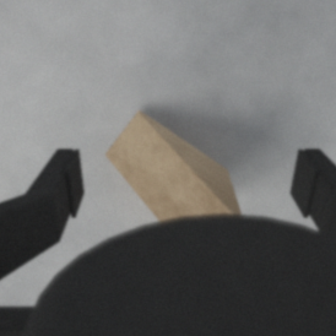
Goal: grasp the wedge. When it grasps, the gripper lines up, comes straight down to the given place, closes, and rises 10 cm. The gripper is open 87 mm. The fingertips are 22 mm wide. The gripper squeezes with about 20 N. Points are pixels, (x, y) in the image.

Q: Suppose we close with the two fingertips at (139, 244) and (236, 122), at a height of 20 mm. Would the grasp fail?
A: No
